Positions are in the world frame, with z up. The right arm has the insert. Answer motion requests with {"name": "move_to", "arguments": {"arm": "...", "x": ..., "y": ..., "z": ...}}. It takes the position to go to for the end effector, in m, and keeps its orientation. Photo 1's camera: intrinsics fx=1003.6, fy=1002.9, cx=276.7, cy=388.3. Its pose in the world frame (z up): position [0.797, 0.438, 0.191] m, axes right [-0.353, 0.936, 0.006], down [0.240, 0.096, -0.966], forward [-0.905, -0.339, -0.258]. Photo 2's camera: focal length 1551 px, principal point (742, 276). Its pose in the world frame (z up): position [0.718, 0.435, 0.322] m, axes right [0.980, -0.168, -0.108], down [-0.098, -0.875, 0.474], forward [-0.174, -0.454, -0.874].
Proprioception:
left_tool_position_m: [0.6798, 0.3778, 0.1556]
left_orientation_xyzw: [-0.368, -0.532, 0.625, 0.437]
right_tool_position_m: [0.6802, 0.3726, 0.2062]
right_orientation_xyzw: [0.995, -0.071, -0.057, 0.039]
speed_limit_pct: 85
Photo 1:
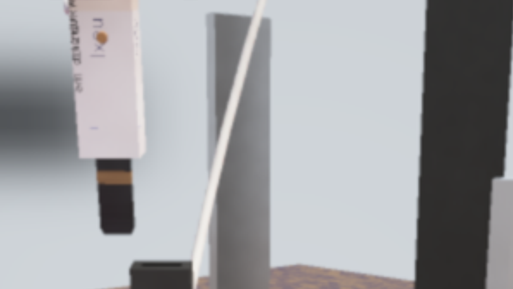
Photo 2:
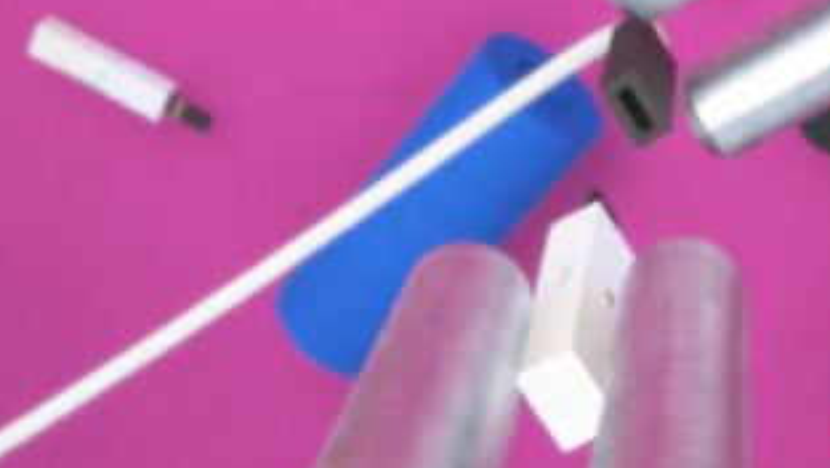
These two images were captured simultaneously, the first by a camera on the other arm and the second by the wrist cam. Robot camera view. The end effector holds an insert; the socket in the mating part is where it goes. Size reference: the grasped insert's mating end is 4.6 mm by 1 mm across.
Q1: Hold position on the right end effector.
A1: {"name": "move_to", "arguments": {"arm": "right", "x": 0.6802, "y": 0.3726, "z": 0.2062}}

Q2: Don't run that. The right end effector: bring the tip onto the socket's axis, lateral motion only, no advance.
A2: {"name": "move_to", "arguments": {"arm": "right", "x": 0.6853, "y": 0.3817, "z": 0.2051}}
